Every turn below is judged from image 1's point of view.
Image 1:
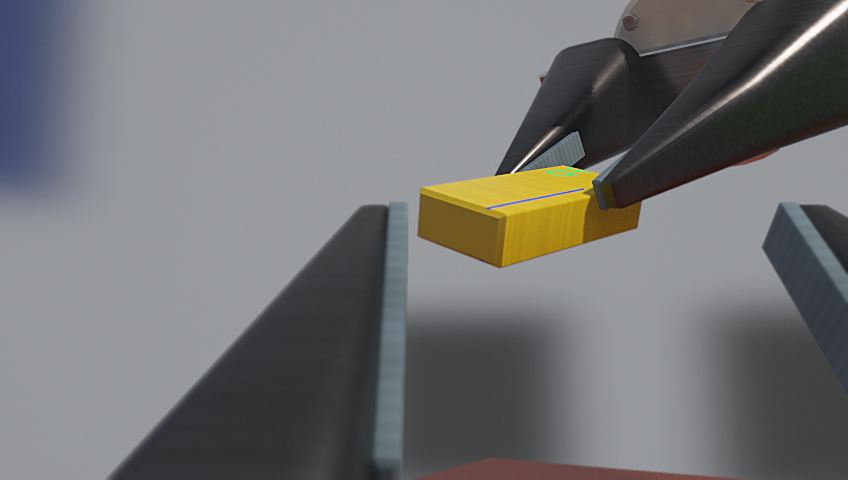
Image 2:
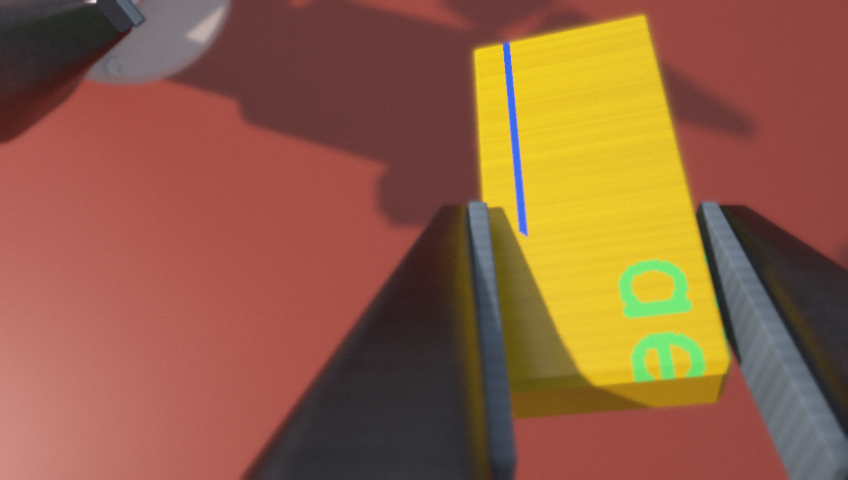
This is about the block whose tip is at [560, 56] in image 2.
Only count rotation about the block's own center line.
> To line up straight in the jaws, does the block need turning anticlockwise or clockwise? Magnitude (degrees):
anticlockwise, 15.3°
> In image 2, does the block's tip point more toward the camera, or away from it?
away
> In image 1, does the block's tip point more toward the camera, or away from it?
toward
